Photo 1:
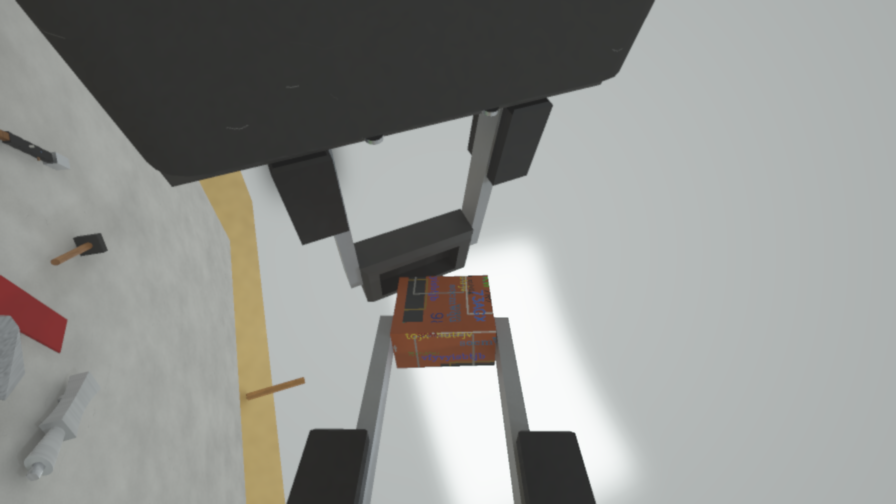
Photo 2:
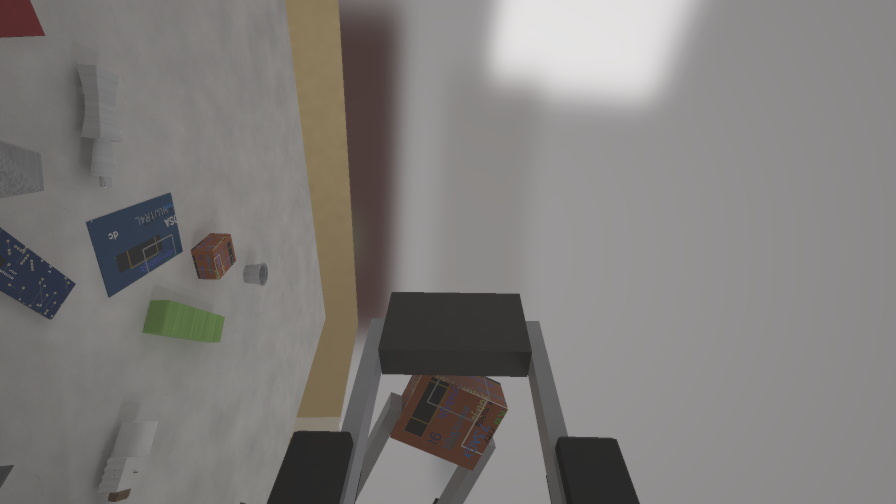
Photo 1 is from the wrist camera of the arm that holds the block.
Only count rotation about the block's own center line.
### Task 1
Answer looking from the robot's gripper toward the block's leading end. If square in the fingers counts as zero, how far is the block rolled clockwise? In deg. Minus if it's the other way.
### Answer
-3
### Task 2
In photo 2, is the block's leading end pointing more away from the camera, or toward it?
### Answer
Toward
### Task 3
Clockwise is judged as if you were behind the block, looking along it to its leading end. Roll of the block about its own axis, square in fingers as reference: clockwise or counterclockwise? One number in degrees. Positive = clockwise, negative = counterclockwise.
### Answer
-3
